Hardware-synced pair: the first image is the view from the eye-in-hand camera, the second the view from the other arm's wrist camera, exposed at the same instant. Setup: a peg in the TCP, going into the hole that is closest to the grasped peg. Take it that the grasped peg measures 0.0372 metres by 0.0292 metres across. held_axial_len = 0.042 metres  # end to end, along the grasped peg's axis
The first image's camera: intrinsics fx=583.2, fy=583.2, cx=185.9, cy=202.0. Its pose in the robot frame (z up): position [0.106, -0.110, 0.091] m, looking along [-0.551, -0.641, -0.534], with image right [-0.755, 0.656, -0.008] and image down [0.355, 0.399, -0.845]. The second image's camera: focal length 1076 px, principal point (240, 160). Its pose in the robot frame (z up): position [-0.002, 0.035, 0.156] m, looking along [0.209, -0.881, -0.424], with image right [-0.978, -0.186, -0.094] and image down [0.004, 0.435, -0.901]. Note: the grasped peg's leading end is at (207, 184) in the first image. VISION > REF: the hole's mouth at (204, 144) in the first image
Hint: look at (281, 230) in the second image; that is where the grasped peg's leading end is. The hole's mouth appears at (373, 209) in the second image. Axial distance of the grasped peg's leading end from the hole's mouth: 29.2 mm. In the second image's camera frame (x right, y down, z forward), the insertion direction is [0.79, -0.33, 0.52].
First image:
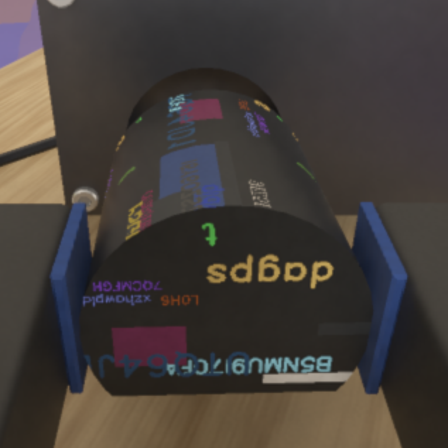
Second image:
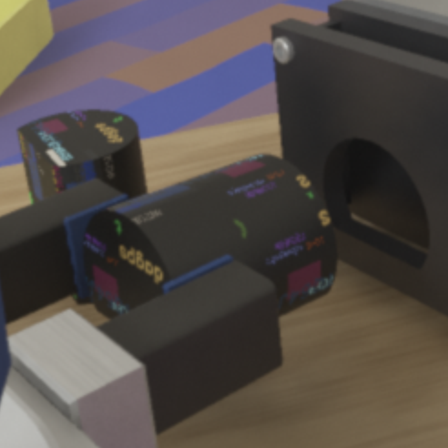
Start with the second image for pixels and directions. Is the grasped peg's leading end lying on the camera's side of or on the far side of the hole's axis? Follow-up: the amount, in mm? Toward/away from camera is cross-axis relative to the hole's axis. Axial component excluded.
Camera's side, 3.7 mm
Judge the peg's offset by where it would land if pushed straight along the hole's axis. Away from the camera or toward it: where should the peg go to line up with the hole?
Away from it
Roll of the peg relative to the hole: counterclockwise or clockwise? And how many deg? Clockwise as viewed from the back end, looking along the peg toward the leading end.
0°
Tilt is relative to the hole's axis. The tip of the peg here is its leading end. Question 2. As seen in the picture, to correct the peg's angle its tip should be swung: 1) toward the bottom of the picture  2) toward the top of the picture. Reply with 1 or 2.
2
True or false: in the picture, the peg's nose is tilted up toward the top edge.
False
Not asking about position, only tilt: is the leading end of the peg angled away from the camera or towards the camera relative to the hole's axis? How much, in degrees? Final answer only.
Away, 4°
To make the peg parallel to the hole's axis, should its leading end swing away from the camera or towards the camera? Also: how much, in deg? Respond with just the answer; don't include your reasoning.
Towards, 4°
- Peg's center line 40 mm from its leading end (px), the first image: (225, 321)
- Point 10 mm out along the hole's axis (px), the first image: (205, 164)
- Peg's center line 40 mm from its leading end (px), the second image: (139, 290)
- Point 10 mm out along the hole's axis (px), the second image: (343, 224)
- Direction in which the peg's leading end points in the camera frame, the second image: [0.77, -0.28, 0.57]
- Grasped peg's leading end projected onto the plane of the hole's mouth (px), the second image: (372, 187)
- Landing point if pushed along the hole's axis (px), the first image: (205, 120)
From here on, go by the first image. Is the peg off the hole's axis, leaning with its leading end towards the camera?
No
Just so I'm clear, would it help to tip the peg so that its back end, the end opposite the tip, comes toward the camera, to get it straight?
No
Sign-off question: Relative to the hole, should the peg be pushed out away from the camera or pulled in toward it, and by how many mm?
Out away from the camera, 6.2 mm
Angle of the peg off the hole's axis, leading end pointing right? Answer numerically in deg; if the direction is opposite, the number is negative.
-2
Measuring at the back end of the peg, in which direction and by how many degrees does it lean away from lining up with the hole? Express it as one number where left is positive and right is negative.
-2°
